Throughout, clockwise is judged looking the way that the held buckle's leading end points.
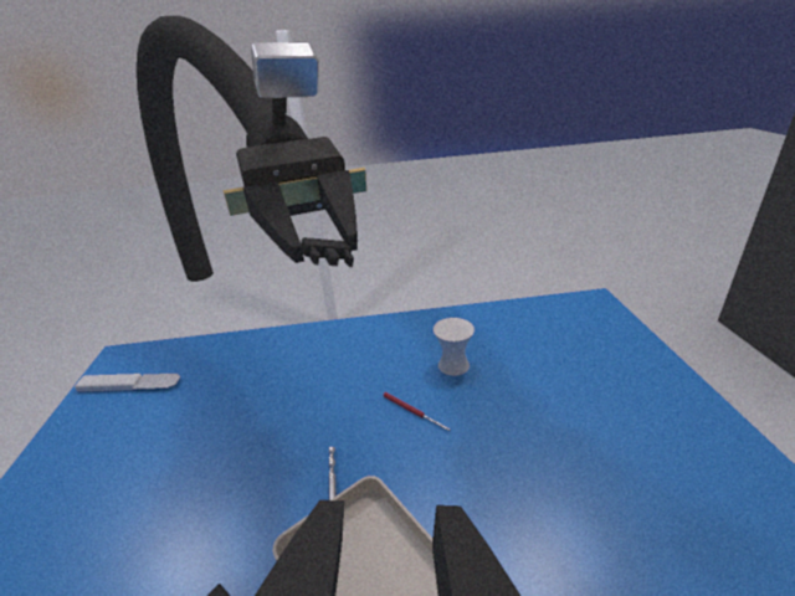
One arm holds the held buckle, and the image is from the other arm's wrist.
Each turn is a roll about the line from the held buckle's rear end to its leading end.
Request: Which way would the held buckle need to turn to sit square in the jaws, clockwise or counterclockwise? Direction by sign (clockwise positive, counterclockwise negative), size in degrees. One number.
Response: 17

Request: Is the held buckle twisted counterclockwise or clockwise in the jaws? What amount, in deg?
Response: 17° counterclockwise

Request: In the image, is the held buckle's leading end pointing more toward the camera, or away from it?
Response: toward
